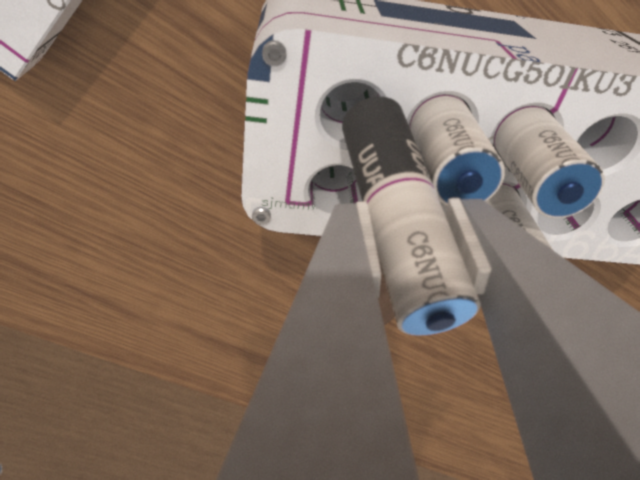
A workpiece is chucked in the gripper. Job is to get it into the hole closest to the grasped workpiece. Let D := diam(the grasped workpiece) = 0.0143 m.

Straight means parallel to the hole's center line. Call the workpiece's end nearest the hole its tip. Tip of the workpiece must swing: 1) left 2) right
2

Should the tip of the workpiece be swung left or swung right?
It should be swung right.

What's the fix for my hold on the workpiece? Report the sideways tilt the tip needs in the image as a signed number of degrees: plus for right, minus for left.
3°

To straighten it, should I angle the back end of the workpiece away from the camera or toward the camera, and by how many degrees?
Toward the camera, 17 degrees

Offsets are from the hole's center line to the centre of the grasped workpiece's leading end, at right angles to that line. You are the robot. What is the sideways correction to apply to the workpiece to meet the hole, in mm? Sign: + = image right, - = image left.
-4.1 mm

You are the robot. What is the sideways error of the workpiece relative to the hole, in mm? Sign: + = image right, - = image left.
+4.1 mm
